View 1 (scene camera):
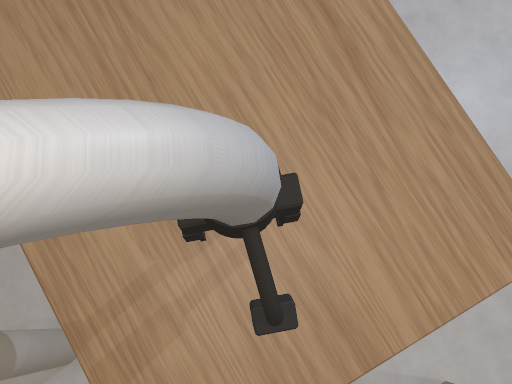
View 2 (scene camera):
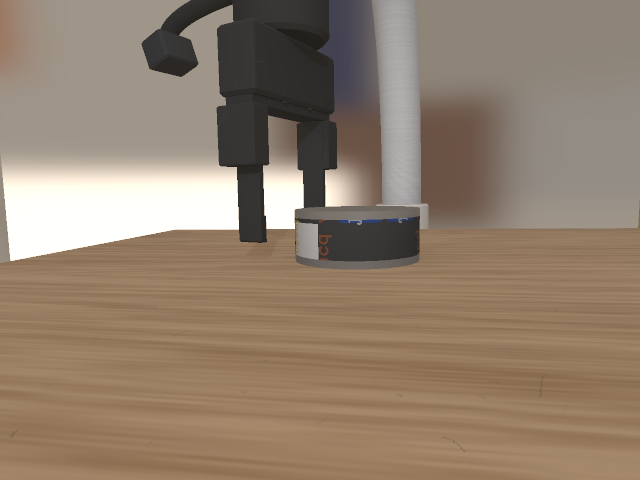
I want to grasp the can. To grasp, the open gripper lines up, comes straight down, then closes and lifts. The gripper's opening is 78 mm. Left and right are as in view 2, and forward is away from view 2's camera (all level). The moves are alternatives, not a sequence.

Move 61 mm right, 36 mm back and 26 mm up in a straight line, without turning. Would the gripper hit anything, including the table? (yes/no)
yes

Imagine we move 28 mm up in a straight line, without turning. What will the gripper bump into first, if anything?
Nothing
